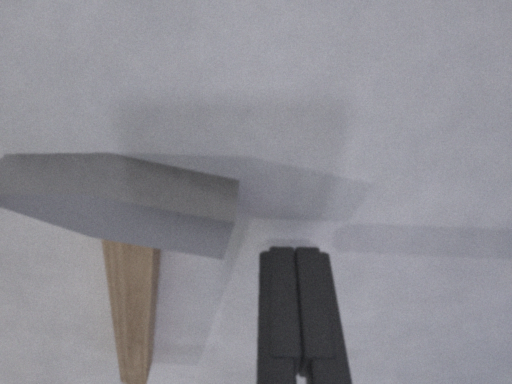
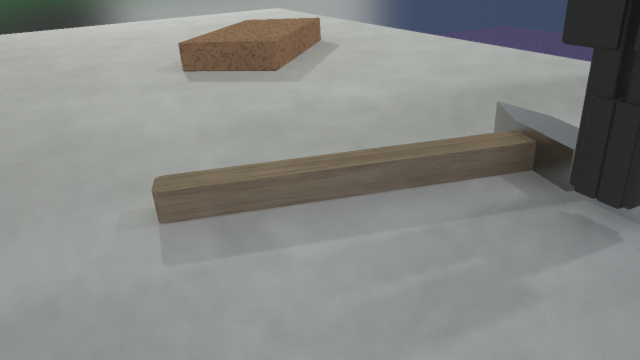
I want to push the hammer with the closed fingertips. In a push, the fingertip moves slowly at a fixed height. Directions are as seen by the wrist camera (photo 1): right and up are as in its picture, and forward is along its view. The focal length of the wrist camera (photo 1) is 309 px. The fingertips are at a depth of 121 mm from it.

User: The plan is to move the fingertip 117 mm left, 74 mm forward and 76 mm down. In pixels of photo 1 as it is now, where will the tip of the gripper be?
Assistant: [94, 354]

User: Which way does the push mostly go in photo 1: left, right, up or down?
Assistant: left

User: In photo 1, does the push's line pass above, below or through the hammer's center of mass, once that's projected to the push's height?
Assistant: Below it

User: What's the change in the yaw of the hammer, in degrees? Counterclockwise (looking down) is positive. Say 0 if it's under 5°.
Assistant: -19

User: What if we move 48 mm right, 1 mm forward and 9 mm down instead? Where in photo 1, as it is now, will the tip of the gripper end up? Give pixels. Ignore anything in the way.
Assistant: [413, 282]
